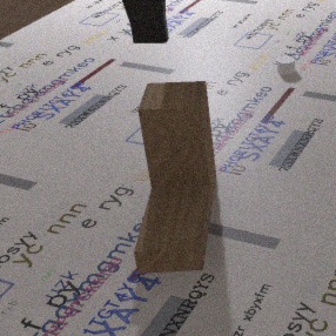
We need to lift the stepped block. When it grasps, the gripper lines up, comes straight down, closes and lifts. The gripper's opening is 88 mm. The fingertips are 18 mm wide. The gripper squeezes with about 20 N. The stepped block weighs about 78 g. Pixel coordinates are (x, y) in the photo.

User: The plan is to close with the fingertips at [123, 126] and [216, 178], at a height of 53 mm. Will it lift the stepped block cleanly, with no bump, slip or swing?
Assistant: No
